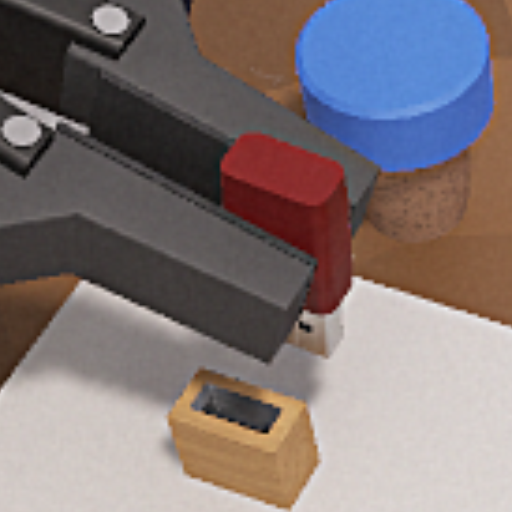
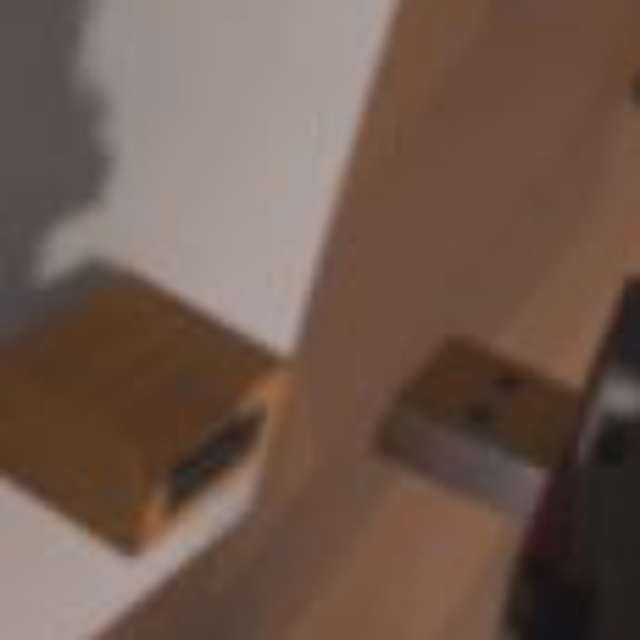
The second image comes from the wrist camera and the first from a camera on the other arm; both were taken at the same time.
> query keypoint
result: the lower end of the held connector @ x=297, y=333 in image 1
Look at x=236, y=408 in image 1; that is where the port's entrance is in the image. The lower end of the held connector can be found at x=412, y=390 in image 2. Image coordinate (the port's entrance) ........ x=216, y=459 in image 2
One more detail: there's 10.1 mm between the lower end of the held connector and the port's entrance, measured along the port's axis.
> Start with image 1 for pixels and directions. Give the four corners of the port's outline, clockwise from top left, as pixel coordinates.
x=205, y=382, x=284, y=408, x=267, y=434, x=188, y=408
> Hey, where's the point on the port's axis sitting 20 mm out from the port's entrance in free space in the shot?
x=211, y=321
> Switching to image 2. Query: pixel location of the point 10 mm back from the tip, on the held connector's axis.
x=542, y=450
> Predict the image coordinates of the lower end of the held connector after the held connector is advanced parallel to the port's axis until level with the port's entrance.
x=292, y=324
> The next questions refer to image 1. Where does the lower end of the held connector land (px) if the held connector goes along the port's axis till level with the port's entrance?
x=307, y=376
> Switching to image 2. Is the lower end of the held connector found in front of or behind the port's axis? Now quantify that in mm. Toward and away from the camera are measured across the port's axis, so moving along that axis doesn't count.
0 mm
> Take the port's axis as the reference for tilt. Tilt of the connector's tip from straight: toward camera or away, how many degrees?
Toward, 3°
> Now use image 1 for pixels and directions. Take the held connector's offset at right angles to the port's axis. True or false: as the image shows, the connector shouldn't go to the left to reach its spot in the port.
False
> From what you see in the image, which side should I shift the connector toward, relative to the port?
The left
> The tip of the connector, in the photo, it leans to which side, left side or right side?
left
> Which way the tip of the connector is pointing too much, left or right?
It points too much to the left.
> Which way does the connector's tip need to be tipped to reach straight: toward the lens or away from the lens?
Toward the lens, by 2°.
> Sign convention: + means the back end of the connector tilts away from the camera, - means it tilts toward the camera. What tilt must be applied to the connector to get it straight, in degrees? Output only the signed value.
+2
